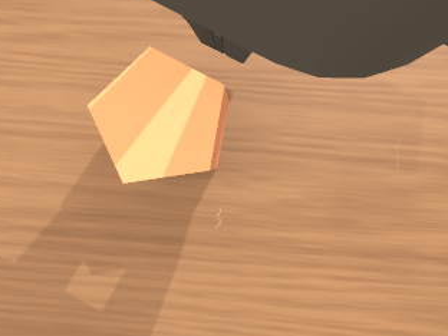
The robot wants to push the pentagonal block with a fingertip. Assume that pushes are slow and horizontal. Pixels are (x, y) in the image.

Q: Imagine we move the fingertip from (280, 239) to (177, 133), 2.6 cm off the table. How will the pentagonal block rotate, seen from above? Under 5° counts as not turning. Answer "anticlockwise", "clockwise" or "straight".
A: straight
